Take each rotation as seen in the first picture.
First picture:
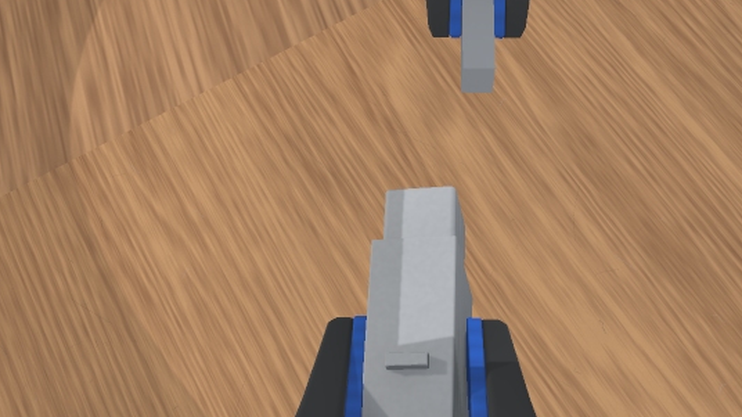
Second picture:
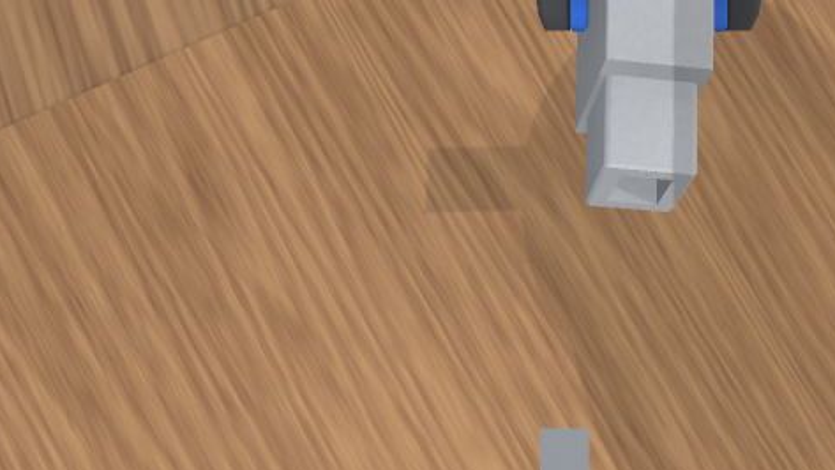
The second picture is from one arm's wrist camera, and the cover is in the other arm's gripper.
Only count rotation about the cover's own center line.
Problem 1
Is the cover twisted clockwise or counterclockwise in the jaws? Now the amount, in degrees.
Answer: counterclockwise, 10°
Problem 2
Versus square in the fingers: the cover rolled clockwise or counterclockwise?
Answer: counterclockwise
